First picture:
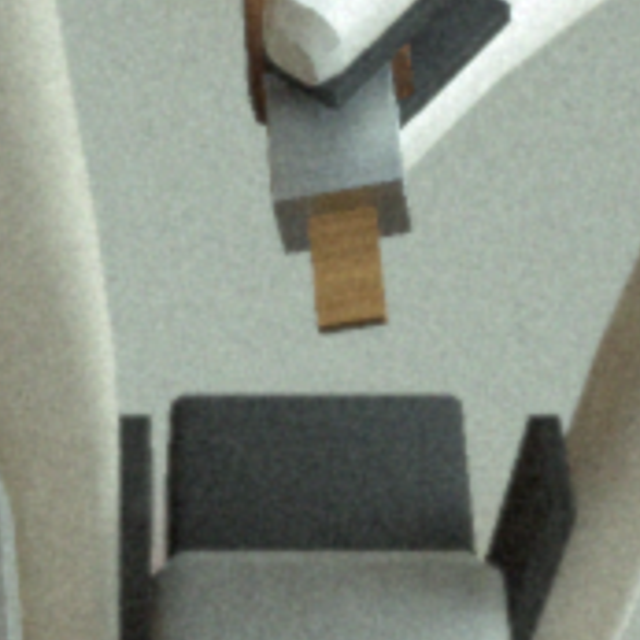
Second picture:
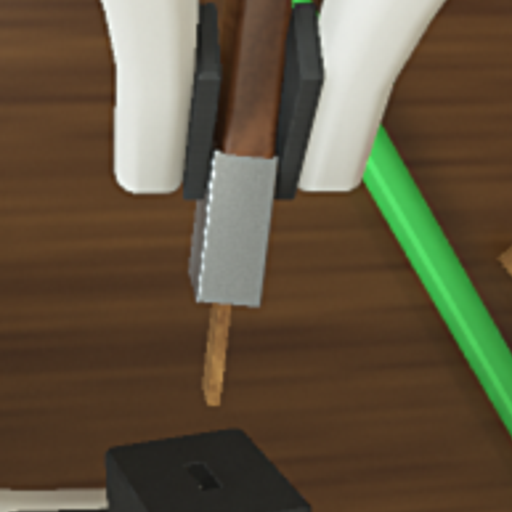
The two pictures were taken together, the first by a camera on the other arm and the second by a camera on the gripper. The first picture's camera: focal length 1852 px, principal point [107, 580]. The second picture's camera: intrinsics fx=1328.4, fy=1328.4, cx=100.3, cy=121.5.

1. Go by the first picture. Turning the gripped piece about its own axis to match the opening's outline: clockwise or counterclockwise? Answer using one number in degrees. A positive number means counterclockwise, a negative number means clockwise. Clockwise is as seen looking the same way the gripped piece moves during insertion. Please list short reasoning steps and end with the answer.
Across its tip, its midline runs from [317, 331] to [387, 319]
Matched to the opening, that would run from [317, 325] to [387, 325]
So it's rolled about 15° clockwise
Answer: 15
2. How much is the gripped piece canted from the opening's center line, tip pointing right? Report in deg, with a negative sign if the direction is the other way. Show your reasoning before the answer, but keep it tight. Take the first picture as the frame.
Tip at [352, 325]
20 mm back along its center line: [334, 133]
If it were straight, that would be at [337, 108]
The difference has a component of 4.5 px left
At about 12.83 px/mm, that's 4.5 / 12.83 = 0.4 mm
Its rear end leans asin(0.4 / 20) = 1° that way, so its tip points right
Answer: 1
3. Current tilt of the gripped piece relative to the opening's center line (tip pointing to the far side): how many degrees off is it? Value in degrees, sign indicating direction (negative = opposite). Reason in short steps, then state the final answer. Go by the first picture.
Tip at [352, 325]
20 mm back along its center line: [334, 133]
If it were straight, that would be at [337, 108]
The difference has a component of 22.8 px to the far side
At about 8.21 px/mm, that's 22.8 / 8.21 = 2.8 mm
Its rear end leans asin(2.8 / 20) = 8° that way, so its tip points to the near side
Answer: -8
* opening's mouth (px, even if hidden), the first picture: [305, 448]
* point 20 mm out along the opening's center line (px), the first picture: [293, 218]
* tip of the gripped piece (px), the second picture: [210, 395]
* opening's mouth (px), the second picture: [203, 475]
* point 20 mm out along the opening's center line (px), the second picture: [198, 287]
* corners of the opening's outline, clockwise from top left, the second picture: [185, 464], [202, 461], [221, 486], [204, 489]
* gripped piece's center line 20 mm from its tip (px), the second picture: [234, 195]
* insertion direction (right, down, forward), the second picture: [0.04, 0.98, 0.20]
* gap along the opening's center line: 10.2 mm
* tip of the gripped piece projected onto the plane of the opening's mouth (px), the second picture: [212, 492]
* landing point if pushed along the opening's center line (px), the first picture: [360, 446]
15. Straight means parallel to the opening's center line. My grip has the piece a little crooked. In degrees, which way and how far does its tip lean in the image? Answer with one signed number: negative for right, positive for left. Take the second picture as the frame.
8°
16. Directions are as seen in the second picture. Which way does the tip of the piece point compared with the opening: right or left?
Left
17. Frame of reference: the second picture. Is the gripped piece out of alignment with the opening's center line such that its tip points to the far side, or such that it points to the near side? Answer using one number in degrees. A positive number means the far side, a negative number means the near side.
-3
